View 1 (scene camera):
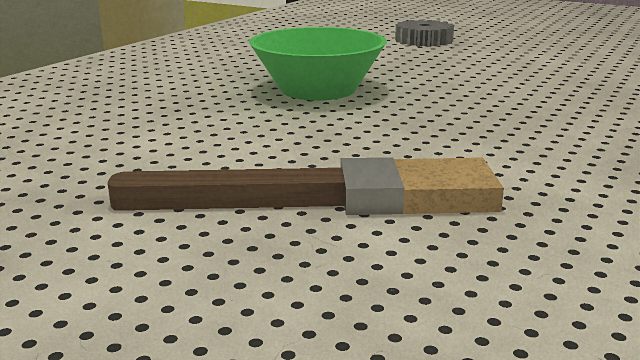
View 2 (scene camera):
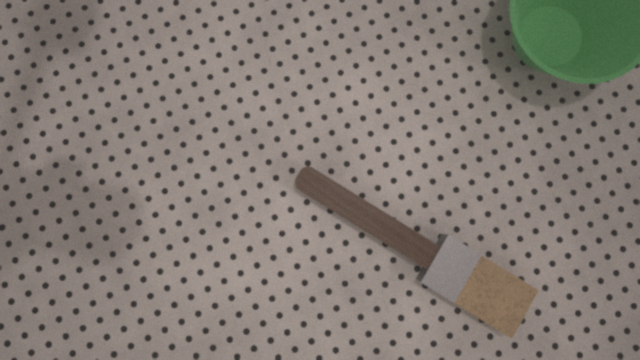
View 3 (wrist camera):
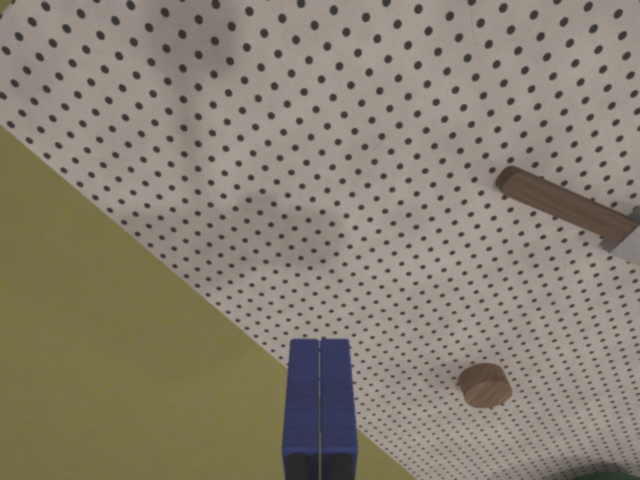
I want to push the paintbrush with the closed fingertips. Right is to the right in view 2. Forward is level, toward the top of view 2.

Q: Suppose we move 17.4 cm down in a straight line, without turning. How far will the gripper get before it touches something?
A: About 16.0 cm
